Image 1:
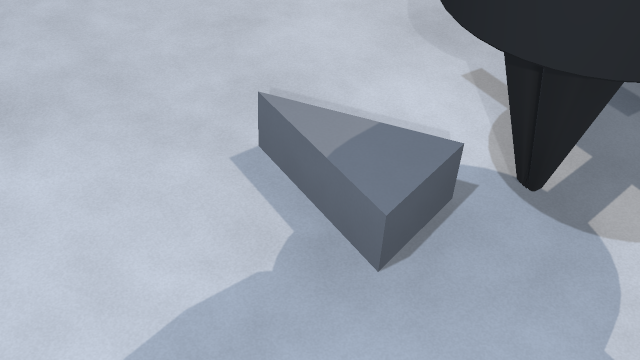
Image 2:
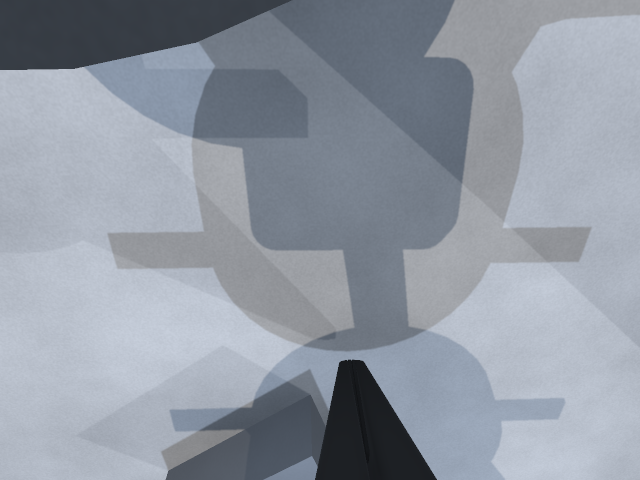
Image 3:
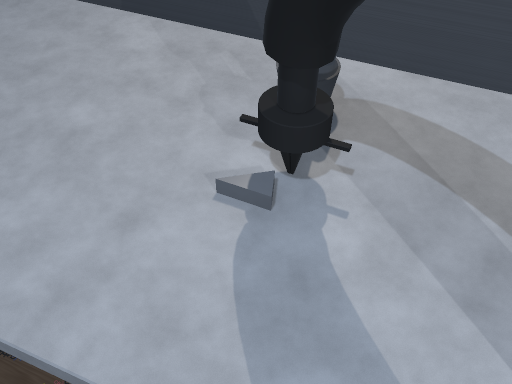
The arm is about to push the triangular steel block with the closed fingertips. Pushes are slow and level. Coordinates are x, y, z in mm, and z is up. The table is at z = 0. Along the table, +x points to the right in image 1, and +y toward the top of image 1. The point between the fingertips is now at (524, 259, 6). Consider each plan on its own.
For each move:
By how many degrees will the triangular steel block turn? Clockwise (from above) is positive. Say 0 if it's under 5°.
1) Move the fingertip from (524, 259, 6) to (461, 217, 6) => 15
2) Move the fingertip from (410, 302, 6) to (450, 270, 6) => 0
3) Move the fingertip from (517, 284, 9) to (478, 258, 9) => 24
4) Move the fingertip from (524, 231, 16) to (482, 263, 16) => -28
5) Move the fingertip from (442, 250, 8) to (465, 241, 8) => -8
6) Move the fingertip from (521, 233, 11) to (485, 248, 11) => 0
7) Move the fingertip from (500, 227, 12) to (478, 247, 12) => 0
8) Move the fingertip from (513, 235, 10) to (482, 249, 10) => 0
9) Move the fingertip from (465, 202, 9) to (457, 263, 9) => 9
